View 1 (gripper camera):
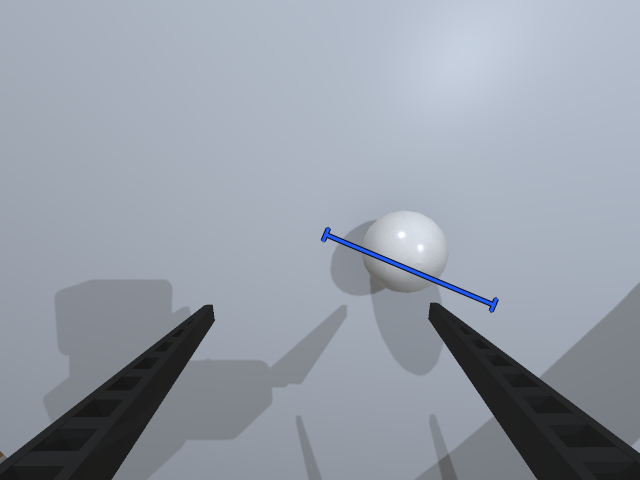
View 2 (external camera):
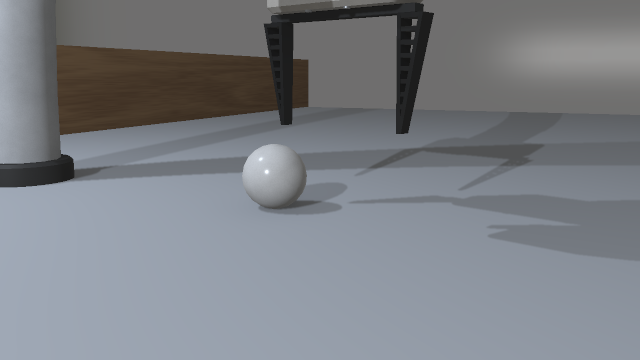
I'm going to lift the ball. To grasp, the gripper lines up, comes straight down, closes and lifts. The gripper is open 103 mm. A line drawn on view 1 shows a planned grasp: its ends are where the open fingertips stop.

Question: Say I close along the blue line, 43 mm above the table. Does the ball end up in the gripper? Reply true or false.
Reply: false
